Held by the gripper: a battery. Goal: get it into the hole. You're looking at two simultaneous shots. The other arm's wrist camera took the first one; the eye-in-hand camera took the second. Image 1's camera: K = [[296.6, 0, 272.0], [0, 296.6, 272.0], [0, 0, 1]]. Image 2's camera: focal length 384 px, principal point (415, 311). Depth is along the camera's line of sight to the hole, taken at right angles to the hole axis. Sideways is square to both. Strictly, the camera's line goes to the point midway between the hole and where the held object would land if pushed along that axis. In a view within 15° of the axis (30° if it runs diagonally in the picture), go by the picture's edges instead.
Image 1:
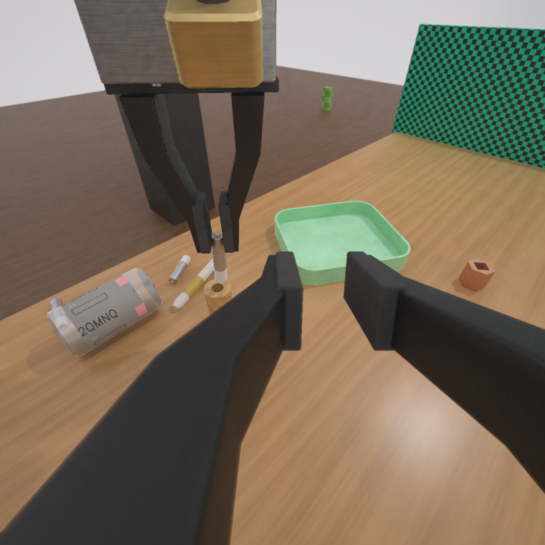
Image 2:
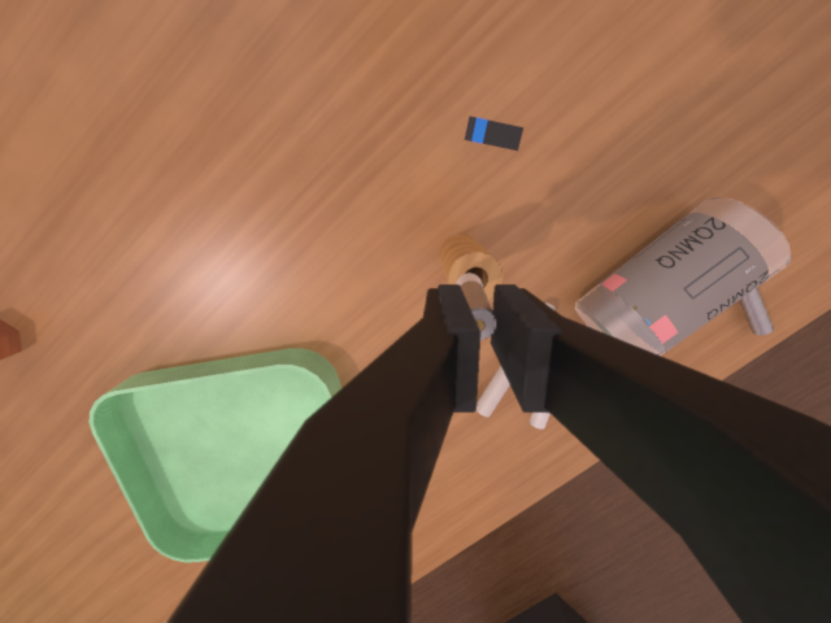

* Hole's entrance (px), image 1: (217, 287)
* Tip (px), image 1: (221, 278)
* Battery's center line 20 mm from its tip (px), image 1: (219, 260)
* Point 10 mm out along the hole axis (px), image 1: (215, 279)
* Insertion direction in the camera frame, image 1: [0.00, 0.74, 0.68]
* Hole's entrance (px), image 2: (475, 279)
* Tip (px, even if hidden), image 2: (468, 285)
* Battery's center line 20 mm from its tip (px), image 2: (472, 300)
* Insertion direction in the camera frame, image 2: [0.00, -0.31, 0.95]
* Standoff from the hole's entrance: 10.9 mm
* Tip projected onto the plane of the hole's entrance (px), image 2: (465, 279)
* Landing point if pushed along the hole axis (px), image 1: (222, 287)
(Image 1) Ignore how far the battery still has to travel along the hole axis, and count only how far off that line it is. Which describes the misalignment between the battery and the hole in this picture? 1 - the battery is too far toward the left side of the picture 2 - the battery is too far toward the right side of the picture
2
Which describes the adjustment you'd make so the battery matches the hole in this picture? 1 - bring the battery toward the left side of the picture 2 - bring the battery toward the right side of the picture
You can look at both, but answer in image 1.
1
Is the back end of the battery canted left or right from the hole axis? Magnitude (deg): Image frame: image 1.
4° right
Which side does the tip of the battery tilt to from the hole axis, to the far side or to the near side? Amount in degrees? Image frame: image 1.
1° to the near side
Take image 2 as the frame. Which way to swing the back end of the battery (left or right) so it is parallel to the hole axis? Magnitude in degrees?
4° right
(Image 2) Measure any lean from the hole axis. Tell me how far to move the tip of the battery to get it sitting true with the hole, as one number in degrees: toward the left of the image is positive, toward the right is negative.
4°
